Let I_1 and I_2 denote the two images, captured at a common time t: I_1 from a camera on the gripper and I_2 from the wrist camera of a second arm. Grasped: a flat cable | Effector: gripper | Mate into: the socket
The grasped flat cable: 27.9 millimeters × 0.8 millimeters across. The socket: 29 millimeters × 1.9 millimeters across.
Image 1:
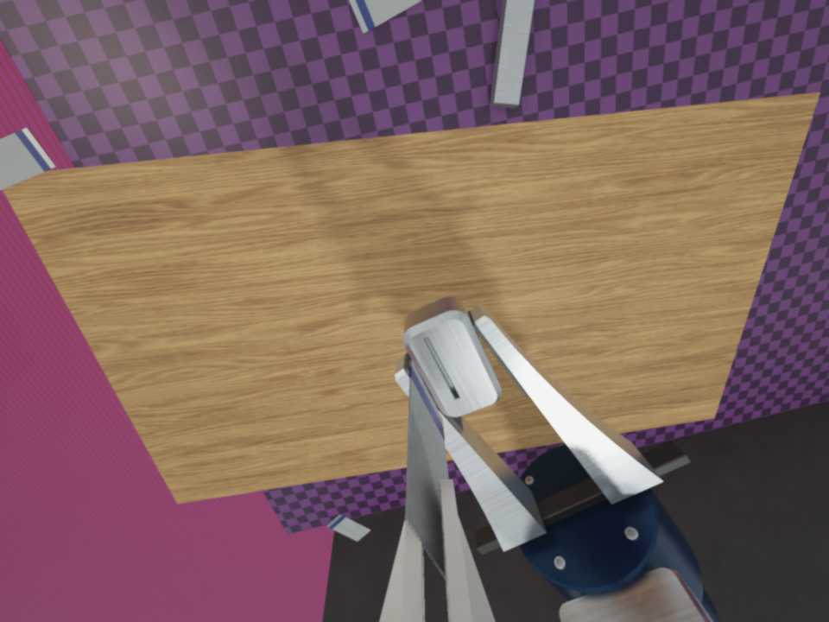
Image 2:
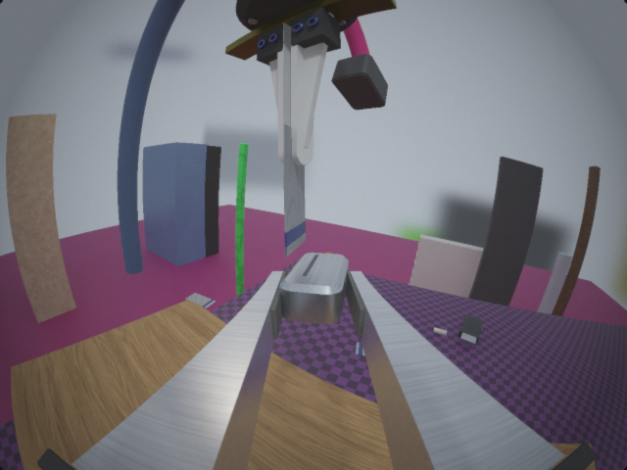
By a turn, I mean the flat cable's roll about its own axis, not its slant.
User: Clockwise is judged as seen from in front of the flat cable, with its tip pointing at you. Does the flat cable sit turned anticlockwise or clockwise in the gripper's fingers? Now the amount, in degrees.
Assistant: clockwise, 21°
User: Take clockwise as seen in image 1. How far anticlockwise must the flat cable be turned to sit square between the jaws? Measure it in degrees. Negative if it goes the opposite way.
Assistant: -21
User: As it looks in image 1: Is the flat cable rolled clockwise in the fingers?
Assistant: no
